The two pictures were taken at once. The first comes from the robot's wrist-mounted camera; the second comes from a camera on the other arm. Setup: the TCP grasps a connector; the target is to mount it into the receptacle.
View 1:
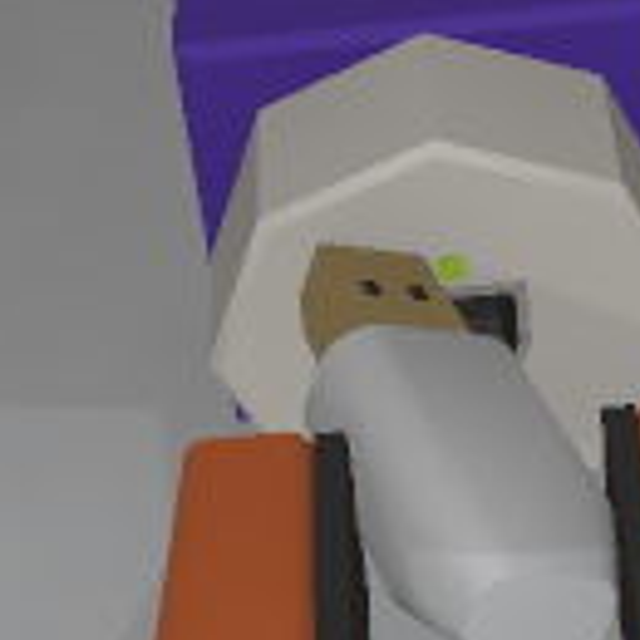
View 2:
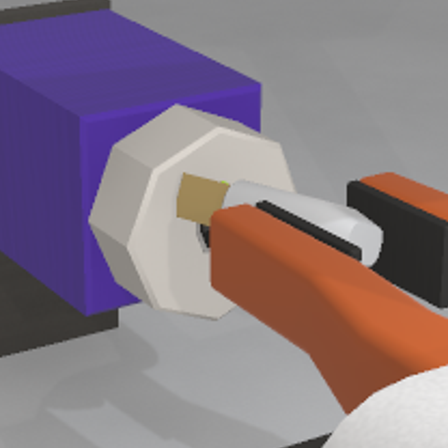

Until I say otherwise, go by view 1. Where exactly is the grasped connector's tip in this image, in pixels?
(353, 292)
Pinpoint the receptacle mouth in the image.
(459, 339)
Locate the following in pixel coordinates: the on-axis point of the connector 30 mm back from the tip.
(504, 555)
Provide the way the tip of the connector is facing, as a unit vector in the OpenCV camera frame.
[-0.28, -0.51, 0.81]
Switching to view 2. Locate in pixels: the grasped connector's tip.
(192, 198)
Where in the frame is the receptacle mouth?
(221, 223)
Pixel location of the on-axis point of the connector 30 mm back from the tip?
(333, 236)
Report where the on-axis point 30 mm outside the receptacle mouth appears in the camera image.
(322, 285)
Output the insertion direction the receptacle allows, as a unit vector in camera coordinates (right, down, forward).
[-0.54, -0.45, 0.71]
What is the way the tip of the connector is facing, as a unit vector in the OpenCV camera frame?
[-0.75, -0.31, 0.58]
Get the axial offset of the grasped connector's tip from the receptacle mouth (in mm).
1.6 mm
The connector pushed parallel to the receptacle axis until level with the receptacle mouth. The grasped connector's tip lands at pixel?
(187, 195)
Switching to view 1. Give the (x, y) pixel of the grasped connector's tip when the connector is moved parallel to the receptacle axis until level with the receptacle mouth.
(353, 277)
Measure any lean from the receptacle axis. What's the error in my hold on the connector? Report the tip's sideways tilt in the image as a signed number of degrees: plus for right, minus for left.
-16.3°
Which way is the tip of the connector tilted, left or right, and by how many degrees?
Left, 16.3 degrees
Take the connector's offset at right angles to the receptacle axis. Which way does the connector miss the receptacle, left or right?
left
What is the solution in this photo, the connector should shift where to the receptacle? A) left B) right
B
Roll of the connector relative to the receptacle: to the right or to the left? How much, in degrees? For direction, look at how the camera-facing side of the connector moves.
Right, 24.5 degrees
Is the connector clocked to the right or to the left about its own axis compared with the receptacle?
Right
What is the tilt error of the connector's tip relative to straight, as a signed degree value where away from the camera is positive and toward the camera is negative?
+3.8°
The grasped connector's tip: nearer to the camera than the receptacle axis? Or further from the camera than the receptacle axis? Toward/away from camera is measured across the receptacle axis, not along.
Nearer
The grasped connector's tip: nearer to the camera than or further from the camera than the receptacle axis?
Nearer
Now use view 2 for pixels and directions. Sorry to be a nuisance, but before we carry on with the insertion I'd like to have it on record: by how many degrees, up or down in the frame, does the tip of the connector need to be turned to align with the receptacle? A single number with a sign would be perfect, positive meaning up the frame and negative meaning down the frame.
+12.2°
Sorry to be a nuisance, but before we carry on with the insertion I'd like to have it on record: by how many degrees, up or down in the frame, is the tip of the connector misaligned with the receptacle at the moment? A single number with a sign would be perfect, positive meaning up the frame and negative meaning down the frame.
-12.2°
